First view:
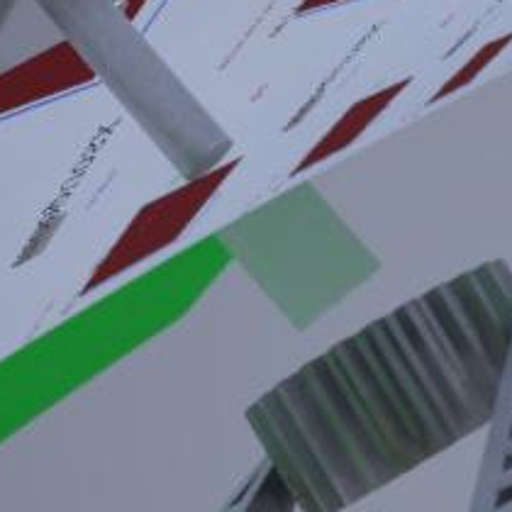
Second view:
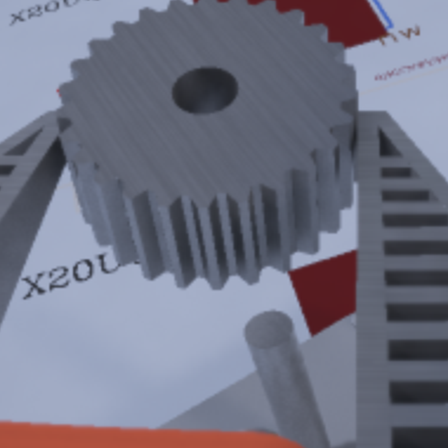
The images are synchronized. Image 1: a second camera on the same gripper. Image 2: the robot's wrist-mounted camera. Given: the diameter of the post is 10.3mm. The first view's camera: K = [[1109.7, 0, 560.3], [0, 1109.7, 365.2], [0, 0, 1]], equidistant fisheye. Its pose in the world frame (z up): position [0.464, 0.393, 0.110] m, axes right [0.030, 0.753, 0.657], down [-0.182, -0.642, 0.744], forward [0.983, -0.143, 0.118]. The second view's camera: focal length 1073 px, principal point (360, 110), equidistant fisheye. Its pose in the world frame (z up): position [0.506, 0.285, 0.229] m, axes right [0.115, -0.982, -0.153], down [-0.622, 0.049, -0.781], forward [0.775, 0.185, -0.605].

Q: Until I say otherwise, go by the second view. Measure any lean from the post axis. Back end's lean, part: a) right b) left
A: a
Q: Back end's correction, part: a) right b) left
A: b
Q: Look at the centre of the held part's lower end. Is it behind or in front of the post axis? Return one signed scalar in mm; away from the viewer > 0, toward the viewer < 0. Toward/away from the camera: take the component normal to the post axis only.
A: 2
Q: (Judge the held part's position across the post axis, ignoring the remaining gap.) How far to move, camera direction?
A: 2 mm toward the camera.
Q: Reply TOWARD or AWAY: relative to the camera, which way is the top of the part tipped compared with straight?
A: TOWARD
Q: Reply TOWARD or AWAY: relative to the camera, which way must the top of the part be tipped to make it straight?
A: AWAY
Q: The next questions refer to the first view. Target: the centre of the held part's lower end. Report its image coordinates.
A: (374, 337)
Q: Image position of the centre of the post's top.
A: (209, 161)
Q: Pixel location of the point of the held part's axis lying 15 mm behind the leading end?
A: (420, 413)
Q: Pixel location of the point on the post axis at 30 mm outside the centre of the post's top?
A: (325, 293)
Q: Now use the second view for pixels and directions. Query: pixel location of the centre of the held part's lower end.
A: (217, 174)
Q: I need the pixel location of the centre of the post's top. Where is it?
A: (268, 329)
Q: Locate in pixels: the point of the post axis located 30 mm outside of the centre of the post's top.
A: (234, 224)
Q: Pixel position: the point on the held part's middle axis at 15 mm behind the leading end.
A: (208, 116)
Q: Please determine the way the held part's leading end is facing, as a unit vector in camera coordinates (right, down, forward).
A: [0.00, 0.70, 0.71]
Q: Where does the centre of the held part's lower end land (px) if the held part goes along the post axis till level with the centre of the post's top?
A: (265, 322)
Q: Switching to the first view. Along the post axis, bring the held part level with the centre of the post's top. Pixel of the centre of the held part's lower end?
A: (217, 157)
